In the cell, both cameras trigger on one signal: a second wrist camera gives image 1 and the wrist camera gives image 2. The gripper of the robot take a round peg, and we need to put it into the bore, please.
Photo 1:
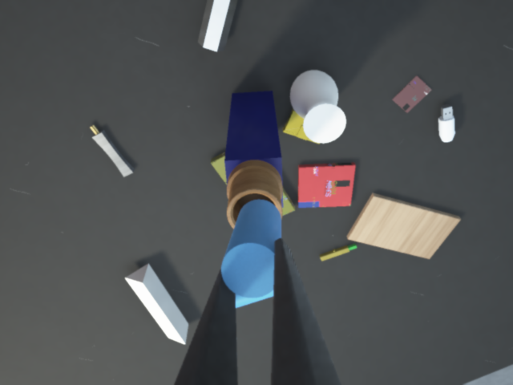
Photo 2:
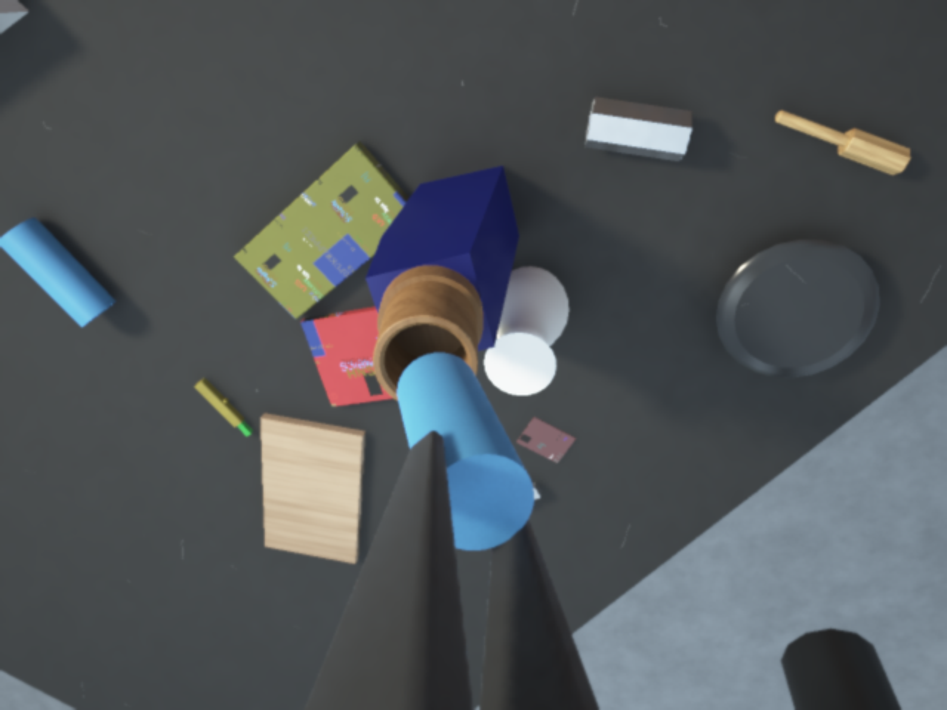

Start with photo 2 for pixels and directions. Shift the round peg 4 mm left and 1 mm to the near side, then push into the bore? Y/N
No. Tilt the round peg's rear end 10 degrees left and 7 degrees to the far side, pivoting on its tip. Then make that move, and slide it straight in.
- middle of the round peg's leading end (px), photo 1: (259, 220)
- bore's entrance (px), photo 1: (254, 214)
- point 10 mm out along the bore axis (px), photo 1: (254, 223)
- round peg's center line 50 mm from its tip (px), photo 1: (253, 259)
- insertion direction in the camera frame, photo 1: [0.00, -0.44, 0.90]
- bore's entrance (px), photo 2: (425, 364)
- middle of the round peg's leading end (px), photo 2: (437, 390)
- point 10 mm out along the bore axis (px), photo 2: (423, 379)
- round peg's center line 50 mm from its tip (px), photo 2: (471, 478)
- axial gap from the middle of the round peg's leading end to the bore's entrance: 13 mm
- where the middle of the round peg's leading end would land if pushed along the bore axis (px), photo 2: (439, 369)
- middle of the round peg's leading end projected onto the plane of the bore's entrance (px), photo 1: (259, 208)
